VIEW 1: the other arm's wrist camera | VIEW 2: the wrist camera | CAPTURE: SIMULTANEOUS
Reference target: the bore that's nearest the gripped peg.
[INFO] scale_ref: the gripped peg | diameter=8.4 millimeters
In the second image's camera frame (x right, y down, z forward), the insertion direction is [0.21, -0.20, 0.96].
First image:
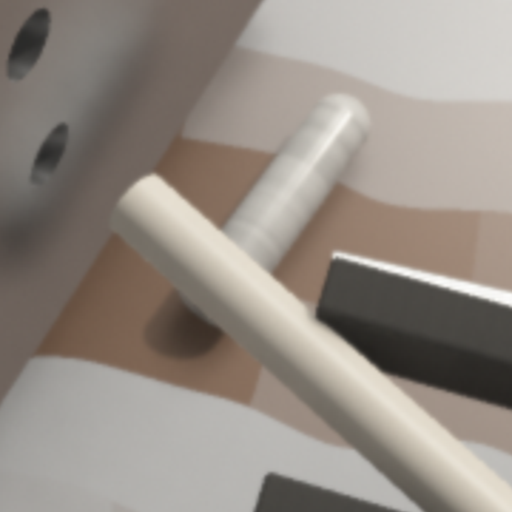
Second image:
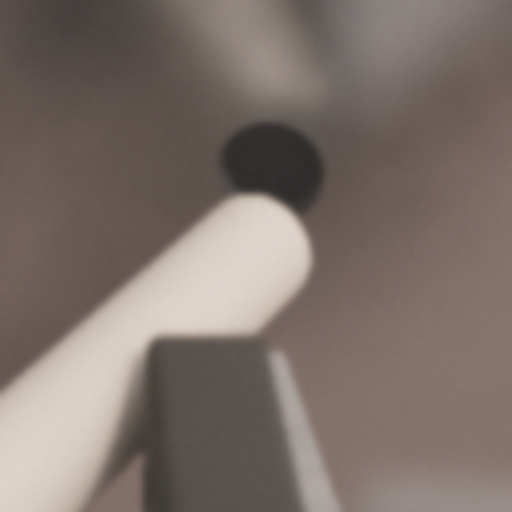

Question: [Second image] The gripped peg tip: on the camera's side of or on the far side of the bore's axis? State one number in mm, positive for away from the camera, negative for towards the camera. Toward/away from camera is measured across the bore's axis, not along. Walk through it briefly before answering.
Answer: The second image: leading end at (256, 249), bore at (270, 172)
The first image: leading end at (134, 202), bore at (49, 155)
Let g be the gap along the axis, d the offset away from the second image's camera, and s the offset to the right in the second image
s ≈ 0.3 mm
In the second image it looks 5.8 mm out along the axis: 0.38 g + 0.93 d = 5.8
In the first image it looks 11.6 mm out along the axis: 0.95 g + 0.27 d + 0.19 s = 11.6
Solving: g = 11.7 mm, d = 1.4 mm
Answer: 1.4
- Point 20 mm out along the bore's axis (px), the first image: (194, 226)
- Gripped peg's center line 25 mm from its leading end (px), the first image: (285, 337)
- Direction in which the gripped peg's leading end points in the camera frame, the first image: [-0.71, -0.62, 0.33]
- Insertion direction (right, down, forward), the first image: [-0.88, -0.43, 0.21]
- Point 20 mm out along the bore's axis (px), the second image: (244, 276)
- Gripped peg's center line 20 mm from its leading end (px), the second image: (144, 355)
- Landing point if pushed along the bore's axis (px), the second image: (270, 190)
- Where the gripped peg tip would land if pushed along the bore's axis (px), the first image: (51, 161)

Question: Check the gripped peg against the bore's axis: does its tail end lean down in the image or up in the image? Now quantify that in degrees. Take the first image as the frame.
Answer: 14° down

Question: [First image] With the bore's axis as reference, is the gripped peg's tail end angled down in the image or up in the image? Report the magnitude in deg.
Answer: 14° down
